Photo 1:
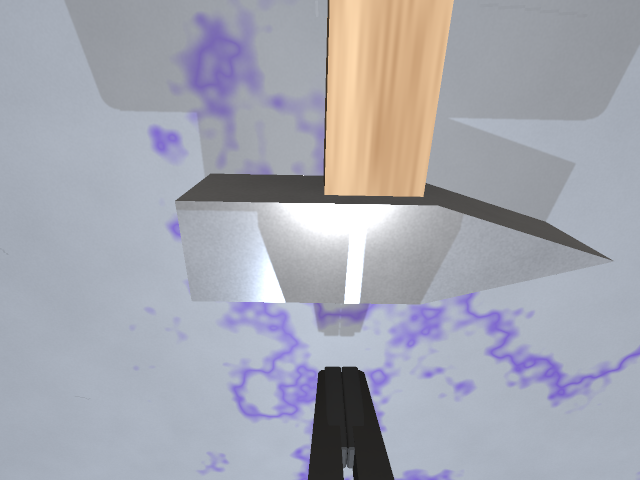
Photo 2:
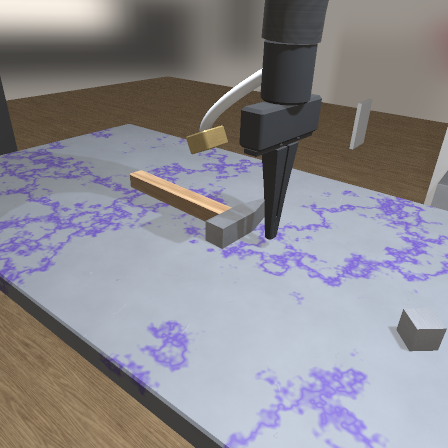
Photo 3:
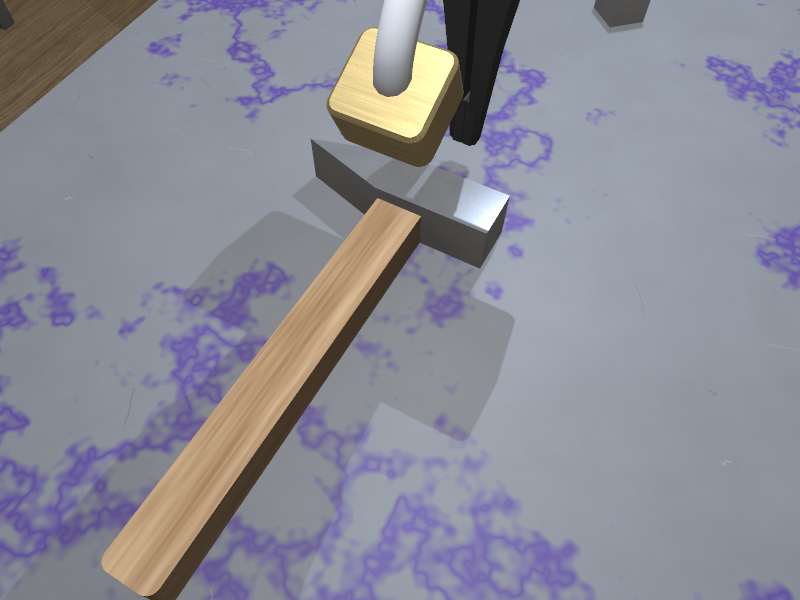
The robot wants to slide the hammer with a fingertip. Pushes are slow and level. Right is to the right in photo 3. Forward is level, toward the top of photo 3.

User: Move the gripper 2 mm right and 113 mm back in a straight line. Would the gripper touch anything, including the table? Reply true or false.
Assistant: true
